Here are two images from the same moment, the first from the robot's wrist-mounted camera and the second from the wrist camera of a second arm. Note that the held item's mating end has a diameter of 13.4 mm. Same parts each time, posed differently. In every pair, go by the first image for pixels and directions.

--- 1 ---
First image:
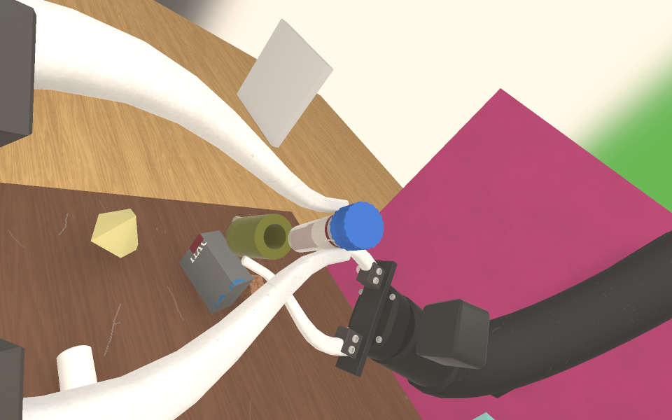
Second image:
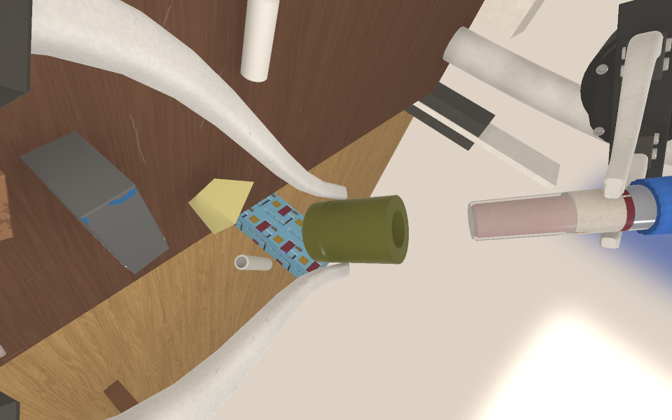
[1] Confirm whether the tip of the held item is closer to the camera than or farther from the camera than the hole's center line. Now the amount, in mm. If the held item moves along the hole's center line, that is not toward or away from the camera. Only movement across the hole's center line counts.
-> closer, 1.6 mm

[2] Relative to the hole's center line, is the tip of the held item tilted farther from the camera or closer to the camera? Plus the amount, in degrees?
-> farther, 14 degrees

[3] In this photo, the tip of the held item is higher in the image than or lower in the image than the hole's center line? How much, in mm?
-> lower, 1.3 mm
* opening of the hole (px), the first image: (275, 236)
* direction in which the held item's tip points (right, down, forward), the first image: [-0.49, 0.16, 0.86]

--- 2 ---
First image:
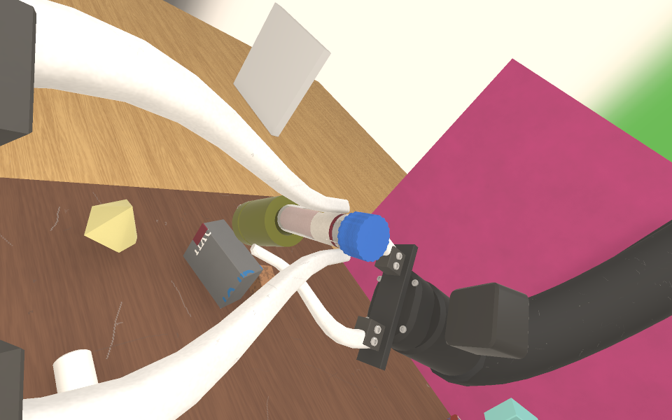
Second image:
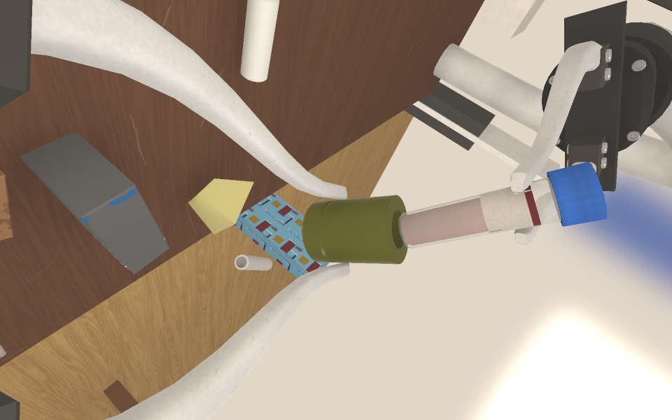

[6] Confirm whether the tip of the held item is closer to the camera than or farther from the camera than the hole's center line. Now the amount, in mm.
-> closer, 0.7 mm

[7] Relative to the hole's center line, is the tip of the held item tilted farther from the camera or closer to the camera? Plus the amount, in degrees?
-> farther, 4 degrees

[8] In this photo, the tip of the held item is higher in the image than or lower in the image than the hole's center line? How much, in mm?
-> higher, 1.4 mm
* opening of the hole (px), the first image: (287, 220)
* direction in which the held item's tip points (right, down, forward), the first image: [-0.63, -0.11, 0.77]

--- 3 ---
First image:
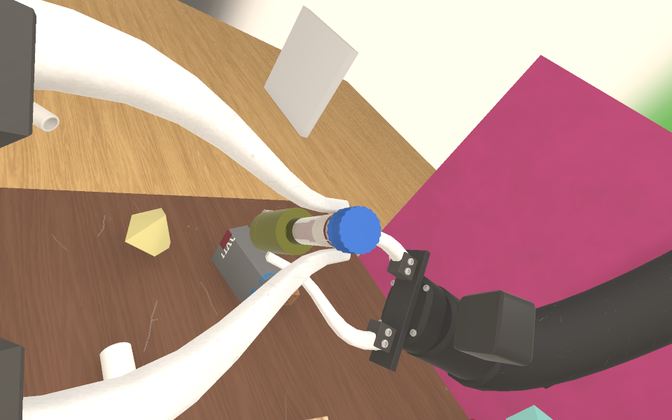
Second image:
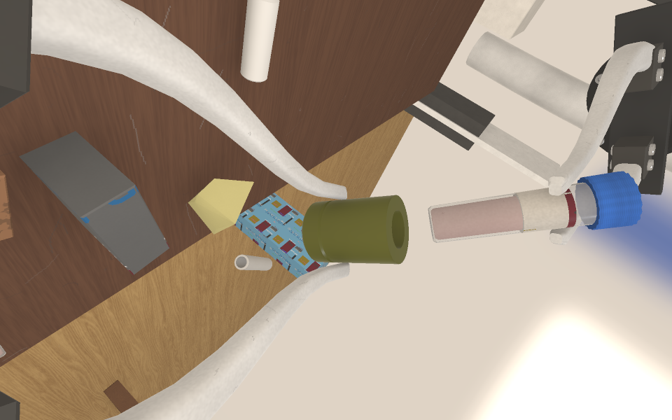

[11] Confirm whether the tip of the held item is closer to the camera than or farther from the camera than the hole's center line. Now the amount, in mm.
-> closer, 2.6 mm

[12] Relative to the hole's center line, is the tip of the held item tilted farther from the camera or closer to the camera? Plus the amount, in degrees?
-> farther, 12 degrees
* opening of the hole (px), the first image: (297, 231)
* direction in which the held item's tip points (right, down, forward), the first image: [-0.43, 0.07, 0.90]

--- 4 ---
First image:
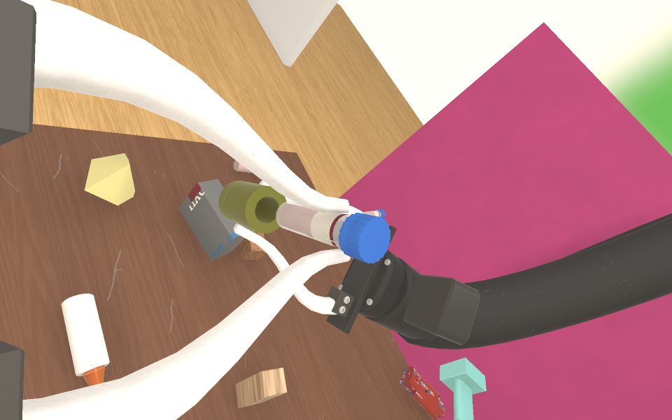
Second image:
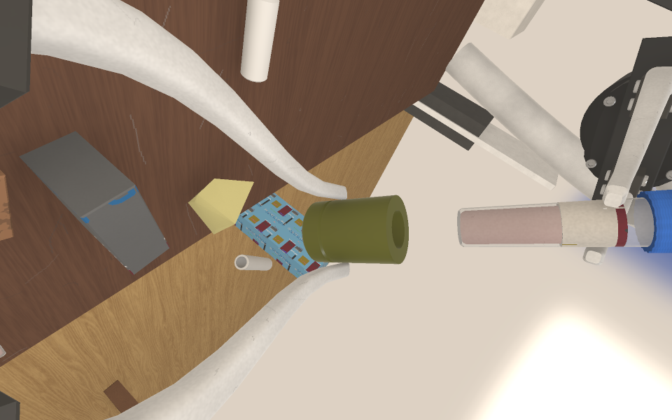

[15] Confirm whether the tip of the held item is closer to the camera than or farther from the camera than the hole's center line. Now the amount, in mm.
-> closer, 1.6 mm

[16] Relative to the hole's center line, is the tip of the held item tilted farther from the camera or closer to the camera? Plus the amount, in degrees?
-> farther, 1 degree

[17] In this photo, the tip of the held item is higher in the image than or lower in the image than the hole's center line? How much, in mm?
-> higher, 0.5 mm
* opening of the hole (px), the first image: (267, 210)
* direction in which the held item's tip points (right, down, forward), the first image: [-0.65, -0.14, 0.74]

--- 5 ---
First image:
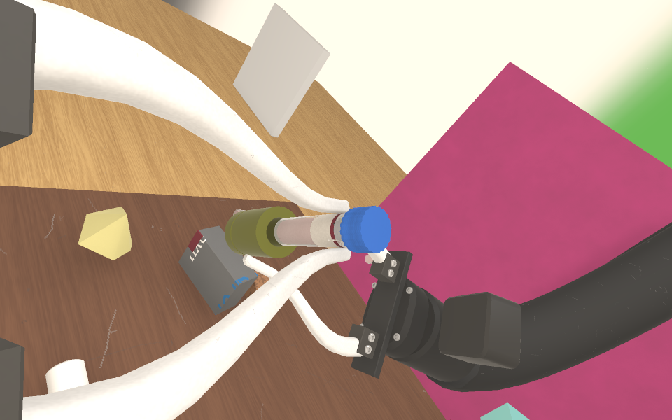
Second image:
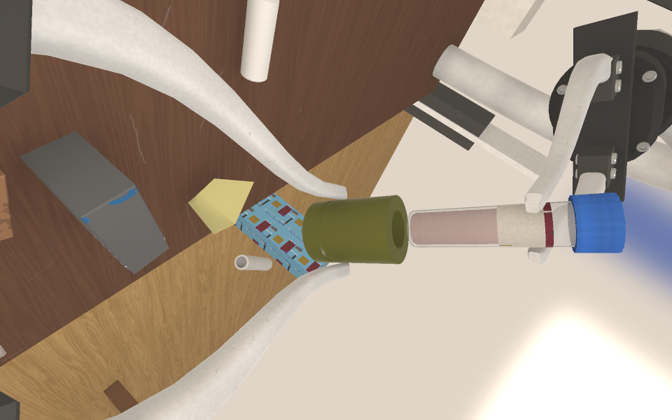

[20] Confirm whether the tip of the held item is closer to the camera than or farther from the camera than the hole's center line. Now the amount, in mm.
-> 0.0 mm

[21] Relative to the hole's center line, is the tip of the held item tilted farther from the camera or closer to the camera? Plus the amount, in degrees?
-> 0 degrees

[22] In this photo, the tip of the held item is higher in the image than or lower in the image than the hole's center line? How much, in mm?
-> 0.0 mm
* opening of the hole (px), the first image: (279, 232)
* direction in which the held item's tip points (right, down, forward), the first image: [-0.68, 0.07, 0.73]

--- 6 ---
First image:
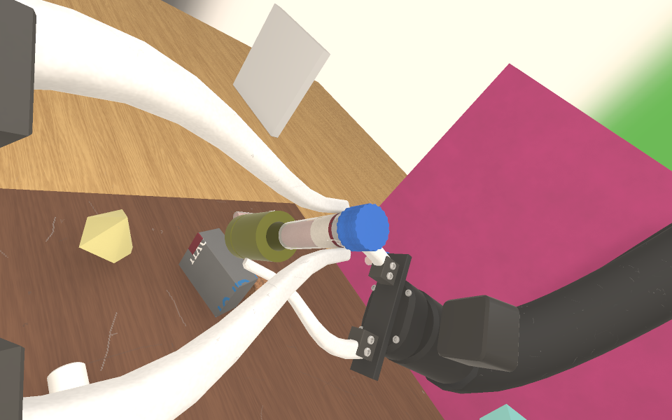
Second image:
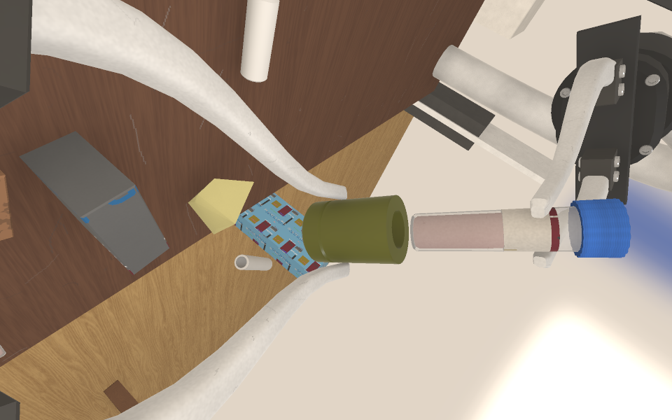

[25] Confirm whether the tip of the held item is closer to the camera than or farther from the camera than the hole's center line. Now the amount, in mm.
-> farther, 2.2 mm

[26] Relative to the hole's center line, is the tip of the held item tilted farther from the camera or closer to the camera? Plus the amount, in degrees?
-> farther, 4 degrees

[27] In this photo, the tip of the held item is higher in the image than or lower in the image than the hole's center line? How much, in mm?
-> higher, 0.2 mm
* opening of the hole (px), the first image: (278, 236)
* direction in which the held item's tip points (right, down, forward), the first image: [-0.62, 0.11, 0.78]
